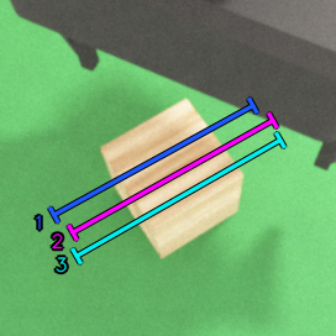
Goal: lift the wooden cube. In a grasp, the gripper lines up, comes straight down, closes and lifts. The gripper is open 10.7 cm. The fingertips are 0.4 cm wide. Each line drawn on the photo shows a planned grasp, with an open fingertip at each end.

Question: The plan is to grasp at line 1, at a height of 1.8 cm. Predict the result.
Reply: It's held firmly, and lifts cleanly.
